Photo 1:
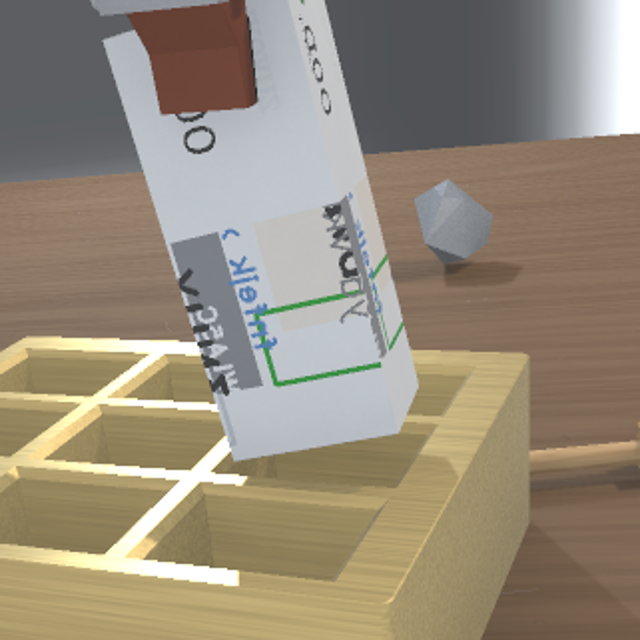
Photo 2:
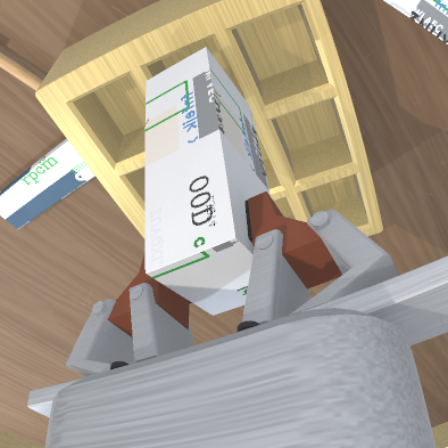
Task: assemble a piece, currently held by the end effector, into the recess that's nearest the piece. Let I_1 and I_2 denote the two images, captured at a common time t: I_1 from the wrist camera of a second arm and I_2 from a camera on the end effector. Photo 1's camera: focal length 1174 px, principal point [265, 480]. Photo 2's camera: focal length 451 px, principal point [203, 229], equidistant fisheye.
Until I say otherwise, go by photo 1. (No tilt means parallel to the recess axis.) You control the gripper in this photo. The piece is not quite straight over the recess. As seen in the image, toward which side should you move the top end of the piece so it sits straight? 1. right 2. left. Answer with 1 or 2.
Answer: 1
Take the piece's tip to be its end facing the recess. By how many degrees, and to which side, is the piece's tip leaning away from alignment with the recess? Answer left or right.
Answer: 10 degrees, right
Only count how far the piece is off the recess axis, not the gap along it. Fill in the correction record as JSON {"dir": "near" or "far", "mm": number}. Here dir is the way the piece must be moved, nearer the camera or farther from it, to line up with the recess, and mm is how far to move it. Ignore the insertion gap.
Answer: {"dir": "far", "mm": 2.1}
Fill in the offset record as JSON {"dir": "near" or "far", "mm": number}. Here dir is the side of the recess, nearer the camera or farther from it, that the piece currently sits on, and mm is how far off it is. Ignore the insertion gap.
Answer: {"dir": "near", "mm": 2.1}
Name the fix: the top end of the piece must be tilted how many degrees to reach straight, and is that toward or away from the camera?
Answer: 4 degrees toward the camera
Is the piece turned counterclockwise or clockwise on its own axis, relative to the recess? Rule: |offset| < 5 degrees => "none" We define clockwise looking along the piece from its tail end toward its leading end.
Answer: counterclockwise
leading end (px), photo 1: [328, 423]
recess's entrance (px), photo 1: [325, 447]
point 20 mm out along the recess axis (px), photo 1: [318, 363]
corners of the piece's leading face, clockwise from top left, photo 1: [267, 414], [419, 386], [398, 433], [233, 461]
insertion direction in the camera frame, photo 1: [0.10, 0.90, 0.42]
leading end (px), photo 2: [199, 93]
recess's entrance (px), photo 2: [198, 91]
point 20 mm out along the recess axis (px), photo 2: [197, 114]
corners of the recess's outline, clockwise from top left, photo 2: [145, 68], [212, 39], [248, 113], [186, 137]
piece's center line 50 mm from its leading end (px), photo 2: [210, 183]
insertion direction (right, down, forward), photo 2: [0.00, -0.71, 0.71]
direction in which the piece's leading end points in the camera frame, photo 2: [-0.08, -0.81, 0.58]
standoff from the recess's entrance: 6.7 mm
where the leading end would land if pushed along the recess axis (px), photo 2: [200, 86]
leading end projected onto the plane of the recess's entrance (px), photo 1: [330, 451]
